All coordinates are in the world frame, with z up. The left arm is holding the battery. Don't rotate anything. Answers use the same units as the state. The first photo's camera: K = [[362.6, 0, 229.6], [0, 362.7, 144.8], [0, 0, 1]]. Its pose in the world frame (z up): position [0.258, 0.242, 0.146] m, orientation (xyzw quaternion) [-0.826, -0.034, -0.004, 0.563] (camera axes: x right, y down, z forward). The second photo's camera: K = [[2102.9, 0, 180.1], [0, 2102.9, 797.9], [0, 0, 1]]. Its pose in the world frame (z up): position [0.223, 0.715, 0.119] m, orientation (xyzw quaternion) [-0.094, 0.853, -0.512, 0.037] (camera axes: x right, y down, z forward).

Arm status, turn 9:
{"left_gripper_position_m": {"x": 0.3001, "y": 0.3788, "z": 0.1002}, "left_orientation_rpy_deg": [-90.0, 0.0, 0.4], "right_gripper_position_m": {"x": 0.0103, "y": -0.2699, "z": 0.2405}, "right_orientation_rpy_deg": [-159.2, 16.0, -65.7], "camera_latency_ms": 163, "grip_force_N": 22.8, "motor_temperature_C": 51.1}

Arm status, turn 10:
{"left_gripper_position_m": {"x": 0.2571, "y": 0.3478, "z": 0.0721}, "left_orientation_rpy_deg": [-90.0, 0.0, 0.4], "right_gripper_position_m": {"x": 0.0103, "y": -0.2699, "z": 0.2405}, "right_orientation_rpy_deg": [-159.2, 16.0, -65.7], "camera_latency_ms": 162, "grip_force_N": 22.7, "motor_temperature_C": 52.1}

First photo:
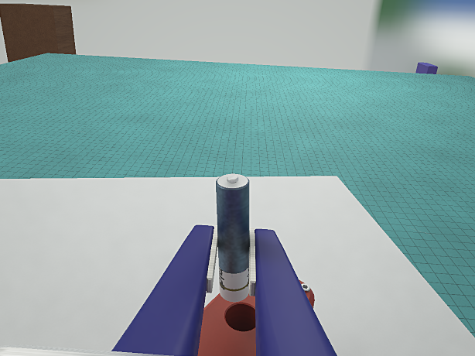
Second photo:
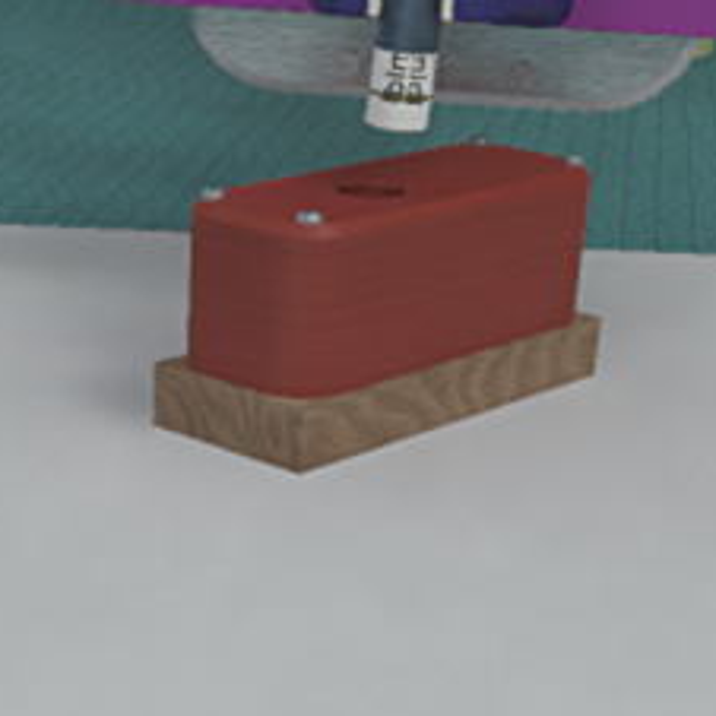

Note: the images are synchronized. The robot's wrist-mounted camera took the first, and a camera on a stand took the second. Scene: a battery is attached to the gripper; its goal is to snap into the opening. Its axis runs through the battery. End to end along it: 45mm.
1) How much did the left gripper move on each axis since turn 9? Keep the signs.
{"x": -0.0430, "y": -0.0310, "z": -0.0281}
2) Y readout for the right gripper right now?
-0.2699 m
